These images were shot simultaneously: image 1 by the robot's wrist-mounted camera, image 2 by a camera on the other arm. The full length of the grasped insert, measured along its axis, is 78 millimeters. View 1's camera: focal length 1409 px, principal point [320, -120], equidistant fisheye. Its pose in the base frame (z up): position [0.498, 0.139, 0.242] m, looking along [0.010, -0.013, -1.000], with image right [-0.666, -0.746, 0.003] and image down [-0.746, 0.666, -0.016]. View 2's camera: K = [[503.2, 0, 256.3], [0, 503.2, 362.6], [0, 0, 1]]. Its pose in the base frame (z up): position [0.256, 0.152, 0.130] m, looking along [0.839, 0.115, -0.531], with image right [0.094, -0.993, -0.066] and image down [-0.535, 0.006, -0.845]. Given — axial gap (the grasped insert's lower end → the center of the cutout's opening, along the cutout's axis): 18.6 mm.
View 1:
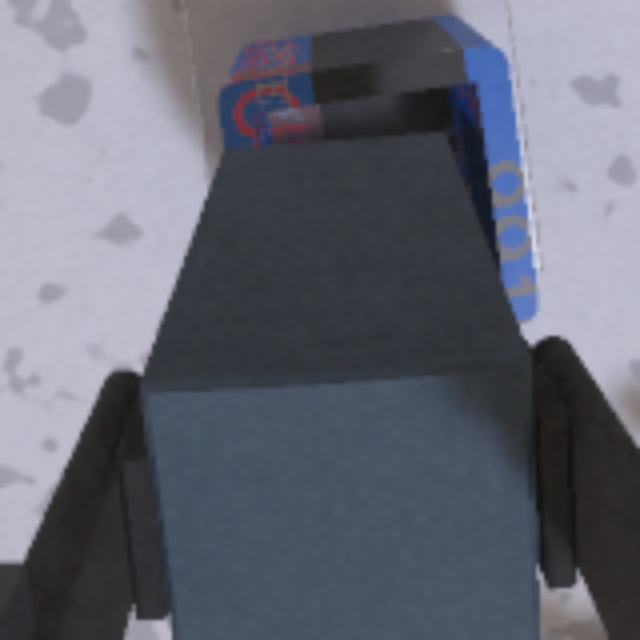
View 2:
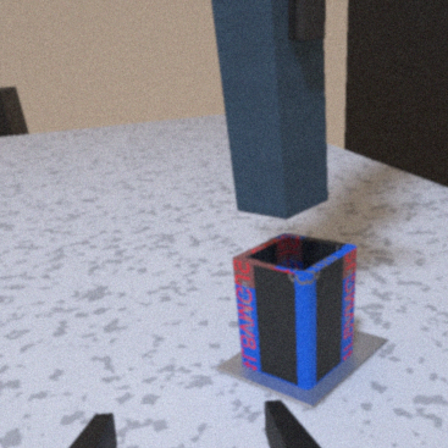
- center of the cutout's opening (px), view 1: [380, 206]
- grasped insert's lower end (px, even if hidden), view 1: [342, 244]
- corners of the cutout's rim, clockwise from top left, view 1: [253, 113], [476, 81], [504, 295], [286, 327]
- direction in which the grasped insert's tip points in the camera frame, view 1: [0.01, -0.02, 1.00]
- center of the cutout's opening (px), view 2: [294, 252]
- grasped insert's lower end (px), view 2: [282, 206]
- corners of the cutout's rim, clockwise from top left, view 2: [244, 257], [287, 236], [344, 247], [304, 270]
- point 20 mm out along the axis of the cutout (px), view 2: [293, 204]
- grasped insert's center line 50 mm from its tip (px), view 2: [272, 65]
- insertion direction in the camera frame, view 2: [0.07, 0.84, 0.53]
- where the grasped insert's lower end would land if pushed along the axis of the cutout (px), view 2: [284, 250]
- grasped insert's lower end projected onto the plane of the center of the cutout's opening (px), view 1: [339, 211]

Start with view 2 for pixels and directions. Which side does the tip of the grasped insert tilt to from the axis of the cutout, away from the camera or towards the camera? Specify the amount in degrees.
away, 1 degree

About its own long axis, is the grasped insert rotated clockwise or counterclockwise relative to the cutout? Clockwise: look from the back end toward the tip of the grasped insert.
clockwise

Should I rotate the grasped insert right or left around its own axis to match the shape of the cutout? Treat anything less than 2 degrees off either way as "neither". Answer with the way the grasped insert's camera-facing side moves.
right

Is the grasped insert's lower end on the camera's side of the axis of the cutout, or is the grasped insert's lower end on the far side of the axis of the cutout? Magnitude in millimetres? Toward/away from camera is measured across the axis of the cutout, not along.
far side, 3.5 mm

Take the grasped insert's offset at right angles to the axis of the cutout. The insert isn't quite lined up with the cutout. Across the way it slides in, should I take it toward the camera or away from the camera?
toward

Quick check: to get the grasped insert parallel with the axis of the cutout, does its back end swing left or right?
right

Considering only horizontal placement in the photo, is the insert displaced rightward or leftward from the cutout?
It's displaced leftward.

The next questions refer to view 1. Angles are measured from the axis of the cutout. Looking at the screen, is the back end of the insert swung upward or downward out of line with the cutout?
downward

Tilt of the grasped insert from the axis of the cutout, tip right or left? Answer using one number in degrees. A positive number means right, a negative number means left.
1
